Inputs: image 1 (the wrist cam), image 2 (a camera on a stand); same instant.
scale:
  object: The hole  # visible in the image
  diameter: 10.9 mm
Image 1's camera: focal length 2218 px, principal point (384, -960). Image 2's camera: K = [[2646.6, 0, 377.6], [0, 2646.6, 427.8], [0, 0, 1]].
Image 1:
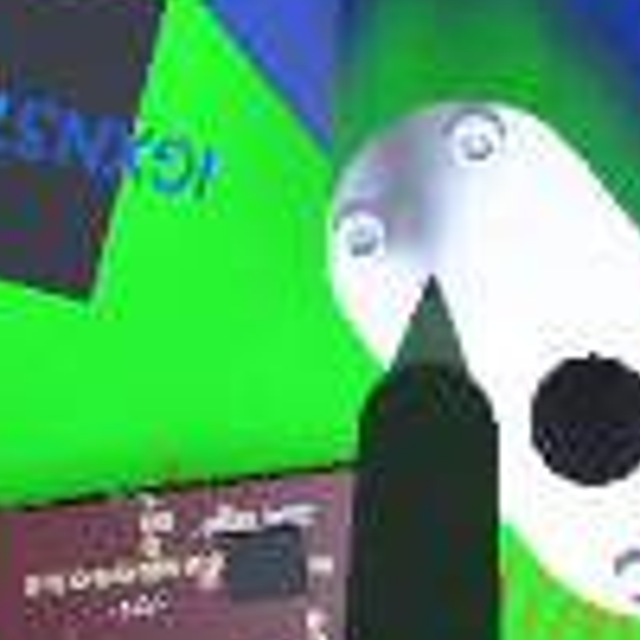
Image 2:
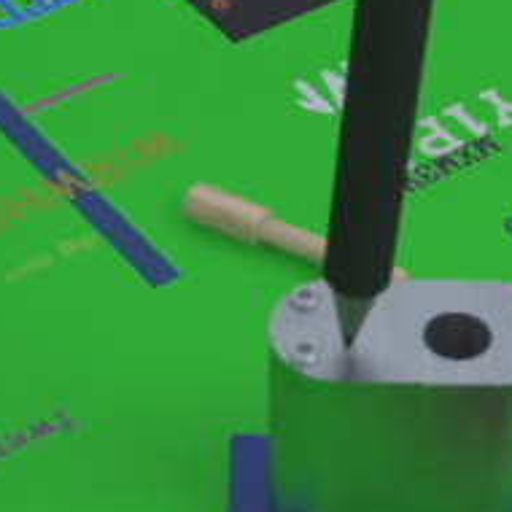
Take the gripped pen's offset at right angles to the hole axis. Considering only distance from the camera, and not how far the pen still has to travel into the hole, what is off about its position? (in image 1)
It is too close to the camera
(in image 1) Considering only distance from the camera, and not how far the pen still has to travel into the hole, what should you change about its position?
Move it farther from the camera
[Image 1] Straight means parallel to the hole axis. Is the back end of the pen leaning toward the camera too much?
No
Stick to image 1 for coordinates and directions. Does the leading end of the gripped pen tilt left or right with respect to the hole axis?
Right
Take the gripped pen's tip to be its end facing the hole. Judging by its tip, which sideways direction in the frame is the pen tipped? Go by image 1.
Right
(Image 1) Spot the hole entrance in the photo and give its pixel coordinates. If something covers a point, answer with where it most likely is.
(593, 420)
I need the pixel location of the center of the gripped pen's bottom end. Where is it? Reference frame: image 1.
(432, 281)
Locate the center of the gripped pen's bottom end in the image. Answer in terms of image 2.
(347, 346)
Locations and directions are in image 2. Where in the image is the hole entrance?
(457, 336)
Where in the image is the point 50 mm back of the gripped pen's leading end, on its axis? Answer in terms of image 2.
(377, 120)
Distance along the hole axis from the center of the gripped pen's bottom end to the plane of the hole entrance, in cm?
0.02 cm
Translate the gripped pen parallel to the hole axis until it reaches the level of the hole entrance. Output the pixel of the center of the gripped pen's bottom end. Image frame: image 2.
(347, 347)
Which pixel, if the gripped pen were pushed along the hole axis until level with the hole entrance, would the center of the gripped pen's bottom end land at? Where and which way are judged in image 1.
(432, 280)
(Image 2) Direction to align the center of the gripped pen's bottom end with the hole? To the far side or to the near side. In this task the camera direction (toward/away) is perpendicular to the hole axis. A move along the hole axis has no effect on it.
Far side
